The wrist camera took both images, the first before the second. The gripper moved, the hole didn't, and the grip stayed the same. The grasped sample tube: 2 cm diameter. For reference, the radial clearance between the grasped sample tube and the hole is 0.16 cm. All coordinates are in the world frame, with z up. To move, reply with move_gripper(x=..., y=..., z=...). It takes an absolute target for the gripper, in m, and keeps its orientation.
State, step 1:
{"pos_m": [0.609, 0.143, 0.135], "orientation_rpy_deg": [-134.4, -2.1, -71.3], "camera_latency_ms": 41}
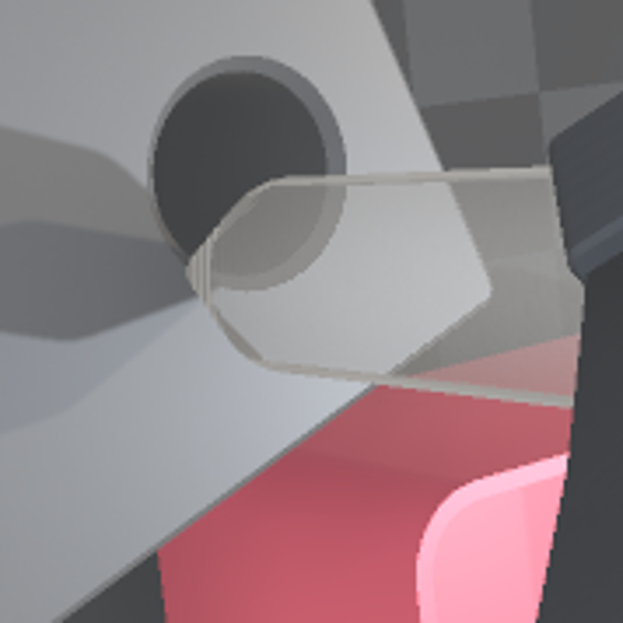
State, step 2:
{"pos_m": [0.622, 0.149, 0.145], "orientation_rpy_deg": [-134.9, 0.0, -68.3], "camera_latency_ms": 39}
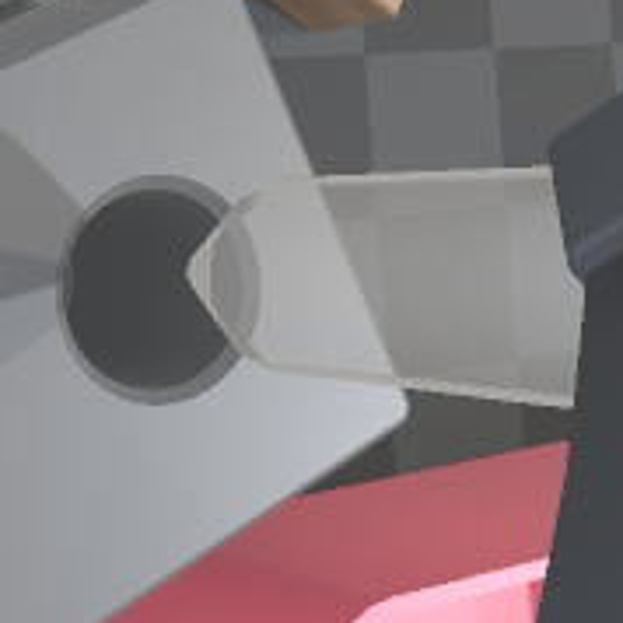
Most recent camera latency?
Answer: 39 ms
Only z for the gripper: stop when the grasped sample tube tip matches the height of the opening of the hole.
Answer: move_gripper(x=0.622, y=0.149, z=0.135)
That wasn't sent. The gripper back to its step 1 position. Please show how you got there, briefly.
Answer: Now at [0.622, 0.149, 0.145]
Move by [-0.013, -0.006, -0.010]
x: 0.622 - 0.013 = 0.609
y: 0.149 - 0.006 = 0.143
z: 0.145 - 0.010 = 0.135
Answer: move_gripper(x=0.609, y=0.143, z=0.135)
